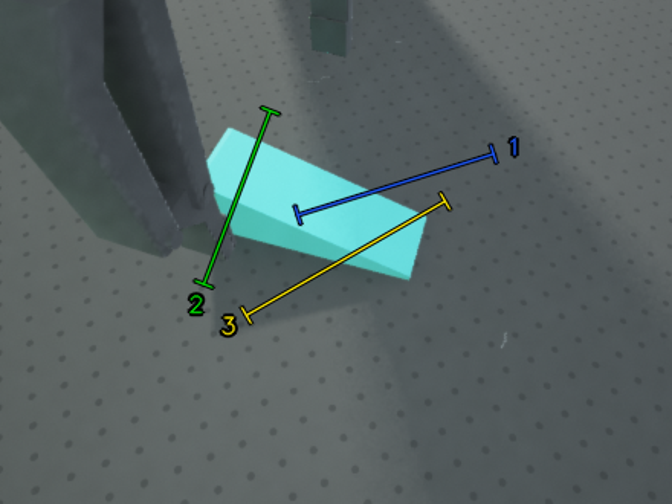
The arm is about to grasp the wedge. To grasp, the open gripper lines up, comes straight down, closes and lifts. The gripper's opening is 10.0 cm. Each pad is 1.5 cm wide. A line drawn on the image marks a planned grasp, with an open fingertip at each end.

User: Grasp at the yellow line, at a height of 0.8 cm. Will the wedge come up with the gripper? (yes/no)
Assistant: no
